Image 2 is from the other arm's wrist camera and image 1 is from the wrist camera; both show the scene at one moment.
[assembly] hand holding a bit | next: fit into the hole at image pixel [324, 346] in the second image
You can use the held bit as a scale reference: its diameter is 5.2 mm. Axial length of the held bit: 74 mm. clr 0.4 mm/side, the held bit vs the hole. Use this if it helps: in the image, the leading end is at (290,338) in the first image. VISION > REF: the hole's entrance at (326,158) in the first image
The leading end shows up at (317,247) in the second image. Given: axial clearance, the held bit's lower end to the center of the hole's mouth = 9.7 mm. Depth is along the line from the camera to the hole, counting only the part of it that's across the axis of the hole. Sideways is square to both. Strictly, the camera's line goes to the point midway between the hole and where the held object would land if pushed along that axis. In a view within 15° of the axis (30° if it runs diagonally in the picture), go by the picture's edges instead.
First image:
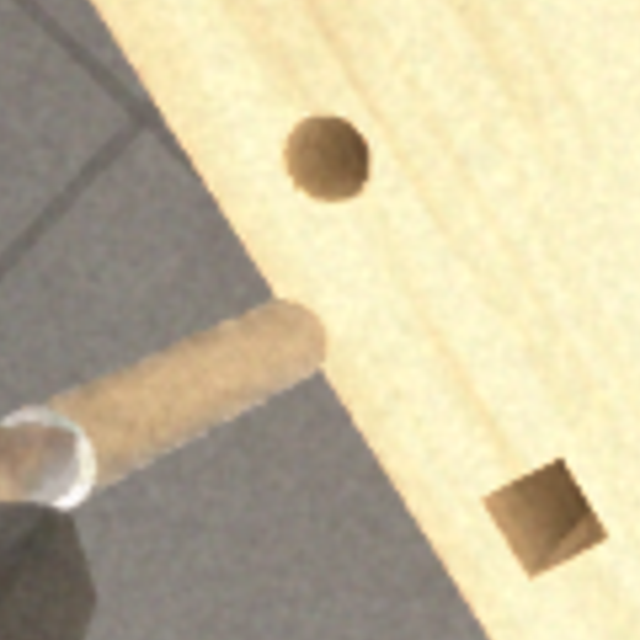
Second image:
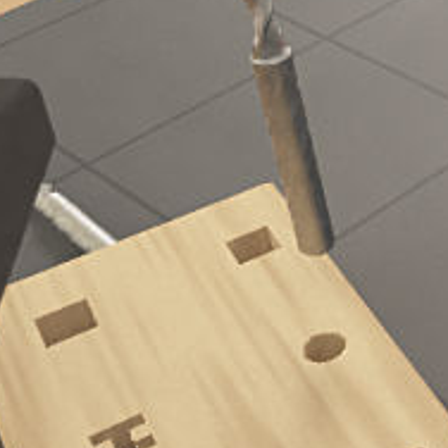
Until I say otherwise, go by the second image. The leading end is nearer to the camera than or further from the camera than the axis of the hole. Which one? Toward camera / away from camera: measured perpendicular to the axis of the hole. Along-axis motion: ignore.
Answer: Further
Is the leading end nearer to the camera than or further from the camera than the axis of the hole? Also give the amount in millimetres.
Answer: Further, 10.2 mm
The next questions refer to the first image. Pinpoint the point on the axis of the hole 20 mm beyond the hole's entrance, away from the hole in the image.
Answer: (209,192)
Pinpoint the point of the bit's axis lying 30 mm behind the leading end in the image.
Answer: (70,446)
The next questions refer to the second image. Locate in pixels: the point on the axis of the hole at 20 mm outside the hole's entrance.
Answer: (295,238)
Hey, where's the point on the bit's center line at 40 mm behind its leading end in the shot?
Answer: (259,7)
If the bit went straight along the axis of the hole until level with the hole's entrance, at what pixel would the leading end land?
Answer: (330,297)
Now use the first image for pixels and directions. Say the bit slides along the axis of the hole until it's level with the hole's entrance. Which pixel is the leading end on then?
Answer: (341,312)
